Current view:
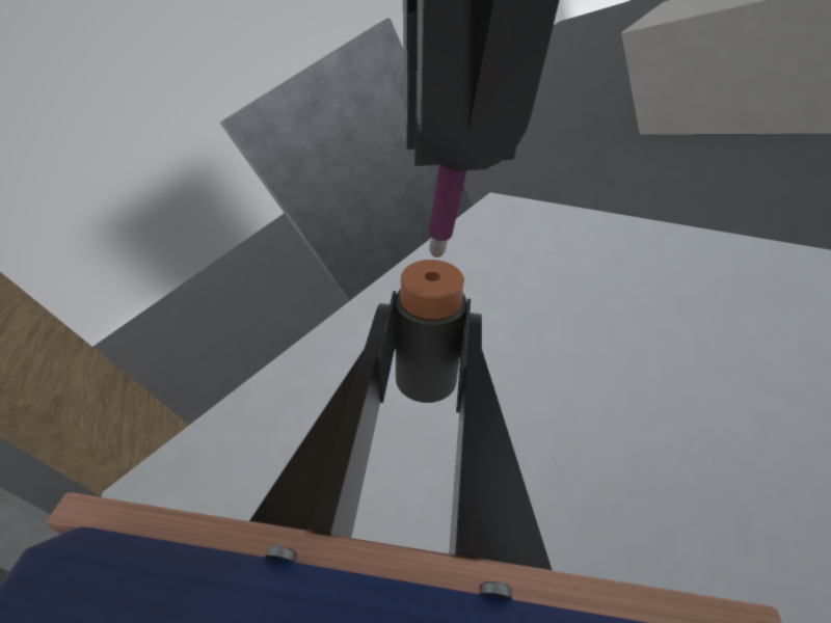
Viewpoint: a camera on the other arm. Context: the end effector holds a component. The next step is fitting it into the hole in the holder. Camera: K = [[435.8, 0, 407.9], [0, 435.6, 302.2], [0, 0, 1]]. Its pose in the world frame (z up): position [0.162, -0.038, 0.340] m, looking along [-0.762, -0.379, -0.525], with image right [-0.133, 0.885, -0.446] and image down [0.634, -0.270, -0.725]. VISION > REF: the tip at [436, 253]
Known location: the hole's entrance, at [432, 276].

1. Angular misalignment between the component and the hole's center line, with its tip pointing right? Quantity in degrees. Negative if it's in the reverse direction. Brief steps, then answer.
Tip at [436, 253]
20 mm back along its center line: [450, 182]
If it were straight, that would be at [441, 176]
The difference has a component of 8.8 px right
At about 4.65 px/mm, that's 8.8 / 4.65 = 1.9 mm
Its tail end leans asin(1.9 / 20) = 5° that way, so its tip points left
Final answer: -5

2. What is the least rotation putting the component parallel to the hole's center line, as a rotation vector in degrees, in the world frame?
[6, -6, 3]

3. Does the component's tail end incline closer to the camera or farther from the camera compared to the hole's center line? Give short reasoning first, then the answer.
If it were straight, the component would be seen about 57° from end-on
It's seen about 50° from end-on
Its tail end leans 57 - 50 = 7° closer to the camera, so its tip points farther from the camera
Final answer: Closer

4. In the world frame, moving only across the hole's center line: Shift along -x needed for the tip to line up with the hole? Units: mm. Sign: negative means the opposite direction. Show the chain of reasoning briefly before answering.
Move right ≈ -0.6 mm, along [-0.05, 0.88, -0.46]
Move farther from the camera ≈ 1.1 mm, along [-1.00, -0.04, 0.02]
x: -0.6 × -0.05 + 1.1 × -1.0 = -1.1 mm
Final answer: 1.1

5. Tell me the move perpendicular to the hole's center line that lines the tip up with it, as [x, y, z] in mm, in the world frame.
[-1.0, -0.6, 0.3]

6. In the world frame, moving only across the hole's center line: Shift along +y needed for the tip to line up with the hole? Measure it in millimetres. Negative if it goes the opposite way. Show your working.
Move right ≈ -0.6 mm, along [-0.05, 0.88, -0.46]
Move farther from the camera ≈ 1.1 mm, along [-1.00, -0.04, 0.02]
y: -0.6 × 0.88 + 1.1 × -0.04 = -0.6 mm
Final answer: -0.6

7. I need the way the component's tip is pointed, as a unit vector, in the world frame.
[-0.11, -0.55, -0.83]

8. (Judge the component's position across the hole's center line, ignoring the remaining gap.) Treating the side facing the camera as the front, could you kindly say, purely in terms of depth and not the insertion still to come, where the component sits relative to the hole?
In front of it

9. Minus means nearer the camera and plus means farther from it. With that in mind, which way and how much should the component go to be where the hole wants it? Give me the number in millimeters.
+1.1 mm
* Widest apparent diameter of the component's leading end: 11 px
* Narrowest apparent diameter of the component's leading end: 7 px
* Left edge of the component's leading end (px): [430, 253]
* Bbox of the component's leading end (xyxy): [430, 250, 442, 257]
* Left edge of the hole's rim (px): [424, 276]
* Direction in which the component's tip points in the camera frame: [-0.10, 0.68, 0.73]
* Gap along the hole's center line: 7.8 mm
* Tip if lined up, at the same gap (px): [434, 251]
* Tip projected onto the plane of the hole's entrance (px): [434, 279]
